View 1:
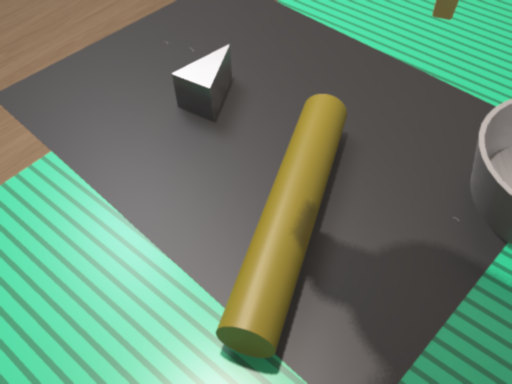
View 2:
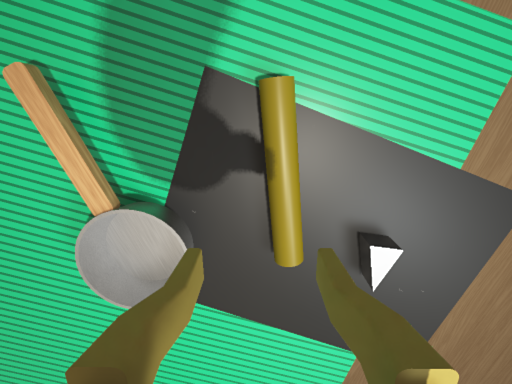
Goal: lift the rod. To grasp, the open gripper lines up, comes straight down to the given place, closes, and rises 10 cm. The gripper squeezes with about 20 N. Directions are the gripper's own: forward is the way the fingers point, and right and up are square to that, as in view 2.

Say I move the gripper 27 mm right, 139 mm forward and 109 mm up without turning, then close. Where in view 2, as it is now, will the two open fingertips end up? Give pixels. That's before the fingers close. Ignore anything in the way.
(257, 65) and (322, 65)

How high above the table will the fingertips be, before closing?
22 mm

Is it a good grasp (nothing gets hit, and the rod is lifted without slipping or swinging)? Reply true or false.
false

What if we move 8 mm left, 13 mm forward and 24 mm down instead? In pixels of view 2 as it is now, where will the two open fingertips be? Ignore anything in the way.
(196, 287) and (295, 287)

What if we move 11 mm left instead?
(180, 264) and (294, 264)

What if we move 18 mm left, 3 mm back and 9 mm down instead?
(166, 283) and (280, 283)

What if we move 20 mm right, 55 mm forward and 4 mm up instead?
(247, 214) and (328, 214)
